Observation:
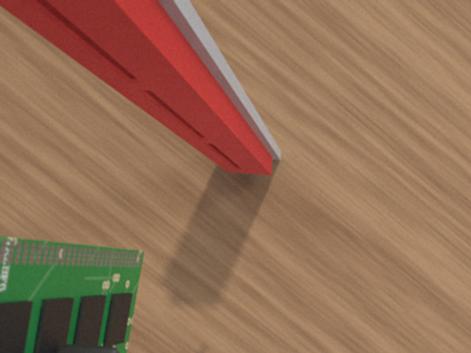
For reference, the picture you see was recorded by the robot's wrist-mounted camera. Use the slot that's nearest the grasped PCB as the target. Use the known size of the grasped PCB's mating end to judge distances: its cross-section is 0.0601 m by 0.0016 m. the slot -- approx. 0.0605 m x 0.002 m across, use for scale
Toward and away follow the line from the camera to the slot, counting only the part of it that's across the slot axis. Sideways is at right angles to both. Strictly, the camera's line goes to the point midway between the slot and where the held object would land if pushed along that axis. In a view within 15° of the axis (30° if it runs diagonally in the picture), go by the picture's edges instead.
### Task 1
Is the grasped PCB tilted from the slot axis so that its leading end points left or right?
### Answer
right
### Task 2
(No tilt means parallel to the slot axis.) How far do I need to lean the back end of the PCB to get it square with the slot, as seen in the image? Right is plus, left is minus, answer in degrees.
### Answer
6.5°
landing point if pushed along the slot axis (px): (90, 46)
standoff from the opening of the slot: 37.5 mm
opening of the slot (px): (76, 33)
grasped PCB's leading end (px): (82, 244)
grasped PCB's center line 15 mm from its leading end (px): (69, 321)
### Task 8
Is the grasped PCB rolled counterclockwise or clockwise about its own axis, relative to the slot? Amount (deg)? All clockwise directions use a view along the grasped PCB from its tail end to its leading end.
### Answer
counterclockwise, 2.6°
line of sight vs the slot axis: 73.7°
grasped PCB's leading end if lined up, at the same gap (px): (67, 243)
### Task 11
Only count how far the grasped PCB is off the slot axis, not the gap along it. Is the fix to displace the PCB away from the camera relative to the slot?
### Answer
No
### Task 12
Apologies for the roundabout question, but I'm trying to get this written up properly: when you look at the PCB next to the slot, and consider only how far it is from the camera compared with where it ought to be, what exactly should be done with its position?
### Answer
Move it closer to the camera
